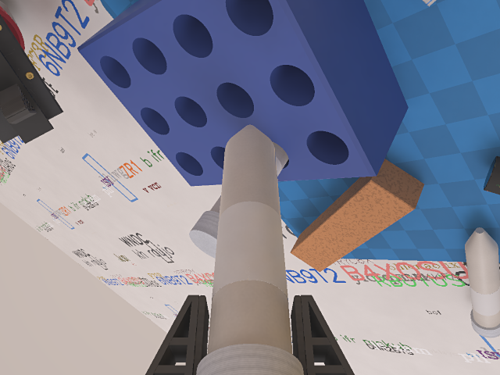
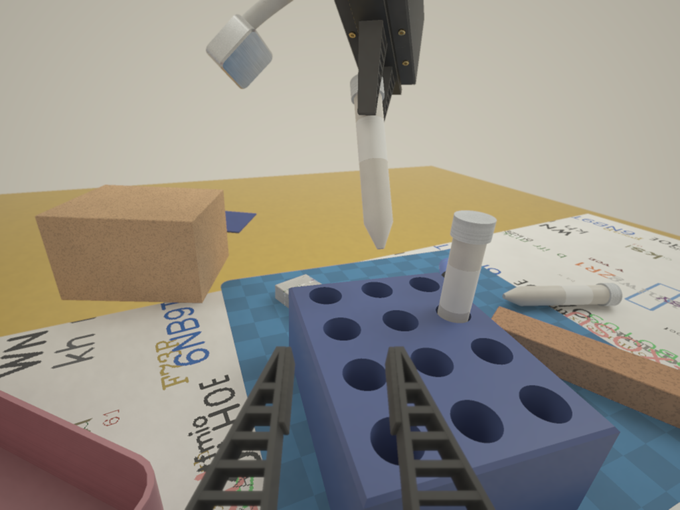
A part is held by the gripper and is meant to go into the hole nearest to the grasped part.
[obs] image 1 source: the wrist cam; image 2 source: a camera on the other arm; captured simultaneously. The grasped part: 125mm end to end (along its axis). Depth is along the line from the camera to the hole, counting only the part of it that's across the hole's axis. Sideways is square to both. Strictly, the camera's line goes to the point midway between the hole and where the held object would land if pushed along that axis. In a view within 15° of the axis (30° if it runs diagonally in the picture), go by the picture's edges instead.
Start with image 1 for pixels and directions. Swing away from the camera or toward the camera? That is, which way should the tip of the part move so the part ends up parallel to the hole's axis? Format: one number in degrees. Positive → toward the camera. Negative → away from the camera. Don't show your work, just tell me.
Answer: 28
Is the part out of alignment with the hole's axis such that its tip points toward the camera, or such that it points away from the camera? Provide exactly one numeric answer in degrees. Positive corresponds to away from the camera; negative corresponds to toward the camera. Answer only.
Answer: 28
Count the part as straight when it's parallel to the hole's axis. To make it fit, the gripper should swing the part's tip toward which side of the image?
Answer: Right
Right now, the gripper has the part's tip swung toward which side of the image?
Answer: Left
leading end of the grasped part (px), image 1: (250, 129)
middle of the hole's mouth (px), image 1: (291, 86)
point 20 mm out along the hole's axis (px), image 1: (273, 111)
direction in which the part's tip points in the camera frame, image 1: [0.00, -0.61, 0.79]
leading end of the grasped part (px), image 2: (380, 248)
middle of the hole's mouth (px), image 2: (377, 289)
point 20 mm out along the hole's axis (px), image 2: (379, 265)
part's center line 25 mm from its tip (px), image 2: (377, 213)
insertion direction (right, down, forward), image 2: [-0.06, 0.91, 0.42]
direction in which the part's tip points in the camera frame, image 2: [0.07, 0.99, -0.12]
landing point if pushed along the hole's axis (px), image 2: (375, 292)
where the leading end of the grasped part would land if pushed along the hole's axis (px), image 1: (284, 83)
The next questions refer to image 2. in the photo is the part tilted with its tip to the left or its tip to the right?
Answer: right
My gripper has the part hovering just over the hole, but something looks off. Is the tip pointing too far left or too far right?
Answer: Too far right.
